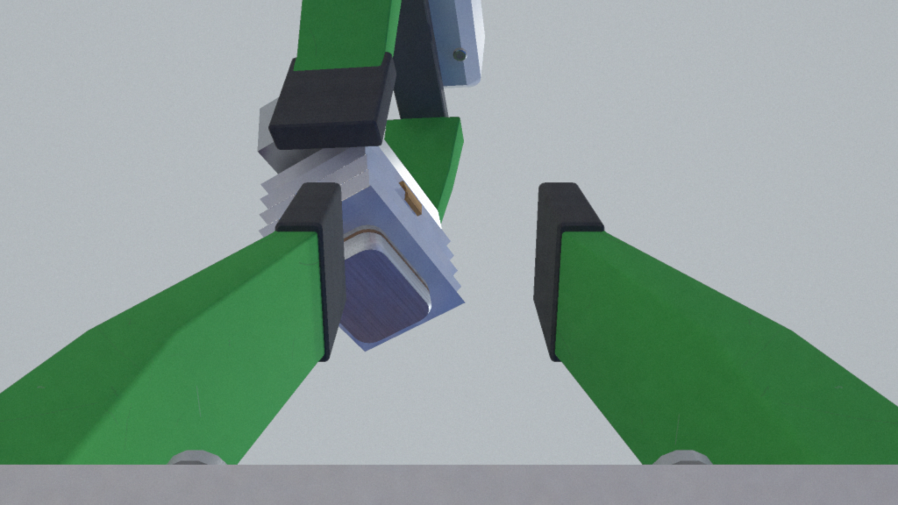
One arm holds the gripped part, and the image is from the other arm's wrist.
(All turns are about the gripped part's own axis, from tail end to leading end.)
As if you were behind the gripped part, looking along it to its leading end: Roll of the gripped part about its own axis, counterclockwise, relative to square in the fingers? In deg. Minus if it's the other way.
-19
